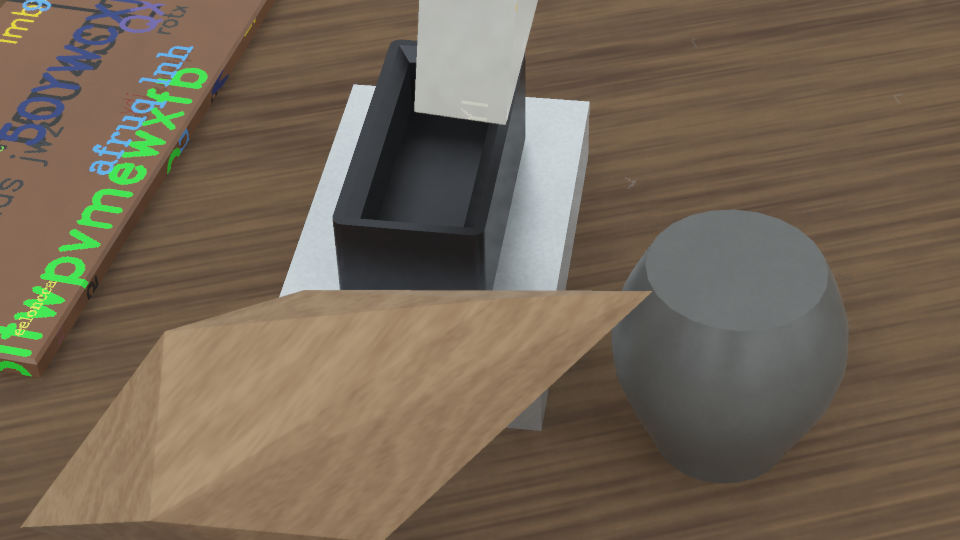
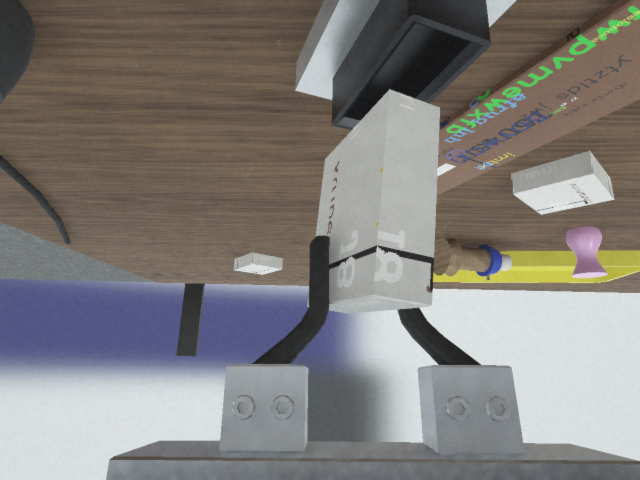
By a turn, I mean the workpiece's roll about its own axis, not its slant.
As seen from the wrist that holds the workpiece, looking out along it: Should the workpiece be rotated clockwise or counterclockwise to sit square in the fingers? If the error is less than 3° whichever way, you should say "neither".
counterclockwise

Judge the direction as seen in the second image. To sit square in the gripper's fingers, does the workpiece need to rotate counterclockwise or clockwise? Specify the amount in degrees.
22° counterclockwise

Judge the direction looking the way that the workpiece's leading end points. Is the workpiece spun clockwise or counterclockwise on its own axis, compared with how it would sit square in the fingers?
clockwise
